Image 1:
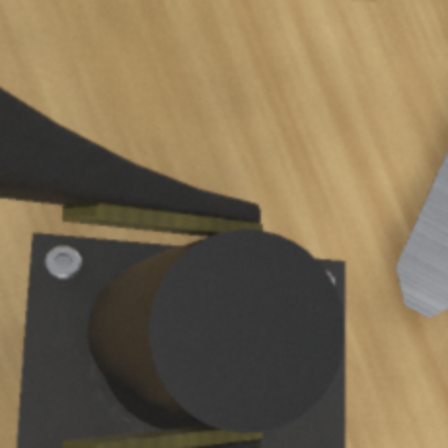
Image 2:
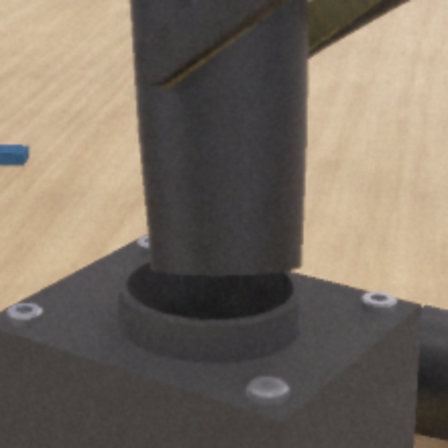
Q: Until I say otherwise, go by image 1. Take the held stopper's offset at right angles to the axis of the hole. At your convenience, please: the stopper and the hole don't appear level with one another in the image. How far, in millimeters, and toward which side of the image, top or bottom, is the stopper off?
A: Toward the top, 3 mm

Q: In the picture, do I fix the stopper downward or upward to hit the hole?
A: Fix it downward in the picture.

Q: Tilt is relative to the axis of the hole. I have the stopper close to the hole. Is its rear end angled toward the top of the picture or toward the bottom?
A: Bottom

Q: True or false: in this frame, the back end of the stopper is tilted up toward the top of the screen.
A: False

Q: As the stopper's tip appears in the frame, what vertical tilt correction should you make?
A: Tip tilted down

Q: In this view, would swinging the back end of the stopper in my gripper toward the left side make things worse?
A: No

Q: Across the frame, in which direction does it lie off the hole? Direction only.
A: left

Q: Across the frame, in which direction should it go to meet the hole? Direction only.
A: right

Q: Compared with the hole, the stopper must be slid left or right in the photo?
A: Right
